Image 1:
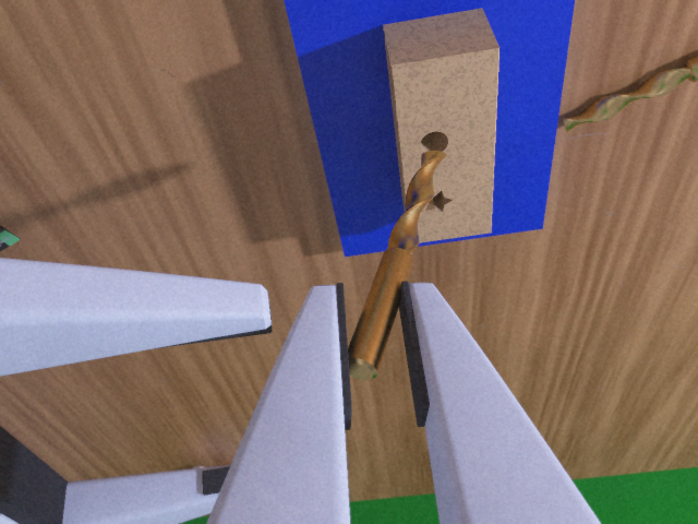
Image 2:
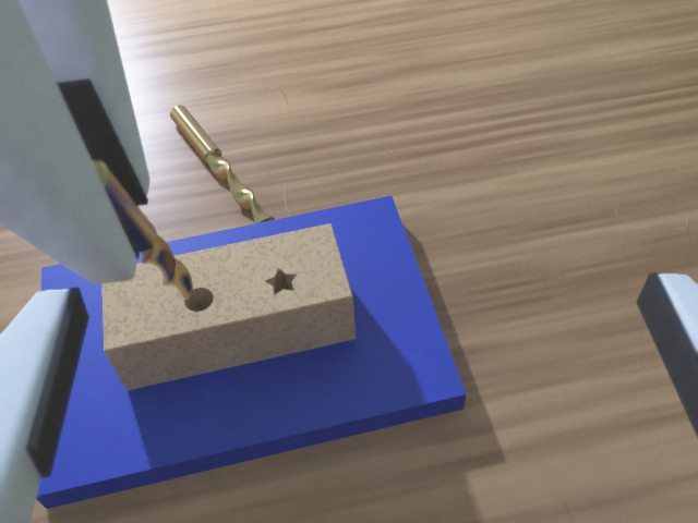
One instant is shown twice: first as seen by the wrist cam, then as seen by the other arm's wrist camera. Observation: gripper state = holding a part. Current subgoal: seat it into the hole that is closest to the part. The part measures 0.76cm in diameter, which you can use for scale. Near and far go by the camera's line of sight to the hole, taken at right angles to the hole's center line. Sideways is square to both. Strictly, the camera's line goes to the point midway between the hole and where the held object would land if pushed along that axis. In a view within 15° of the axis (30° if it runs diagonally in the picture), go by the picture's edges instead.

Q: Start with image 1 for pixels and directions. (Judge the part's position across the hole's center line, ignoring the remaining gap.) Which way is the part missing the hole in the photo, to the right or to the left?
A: It's missing it to the left.

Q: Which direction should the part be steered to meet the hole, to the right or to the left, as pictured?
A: It should be steered to the right.

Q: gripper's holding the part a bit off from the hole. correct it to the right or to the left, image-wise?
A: to the right

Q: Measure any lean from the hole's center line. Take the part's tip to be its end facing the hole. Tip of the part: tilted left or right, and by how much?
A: Right by 19.4°

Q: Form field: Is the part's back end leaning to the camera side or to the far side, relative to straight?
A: The back end leans 6.5° to the camera side.

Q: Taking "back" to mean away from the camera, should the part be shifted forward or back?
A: back

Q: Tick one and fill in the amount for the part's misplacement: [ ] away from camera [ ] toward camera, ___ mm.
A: Toward camera, 3 mm

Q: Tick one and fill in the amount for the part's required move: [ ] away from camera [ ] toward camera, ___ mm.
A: Away from camera, 3 mm
